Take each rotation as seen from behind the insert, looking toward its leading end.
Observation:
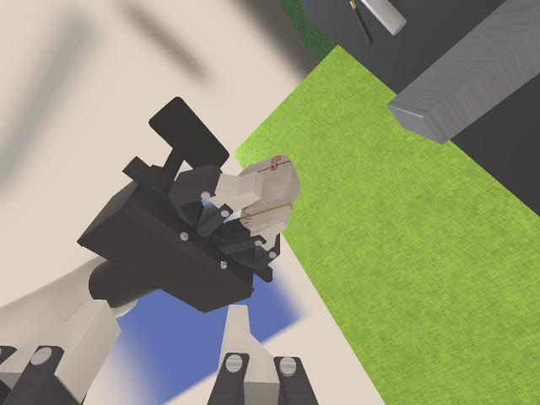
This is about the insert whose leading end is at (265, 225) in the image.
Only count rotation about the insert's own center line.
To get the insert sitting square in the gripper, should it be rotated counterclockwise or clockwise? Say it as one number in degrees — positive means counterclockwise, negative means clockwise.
-14
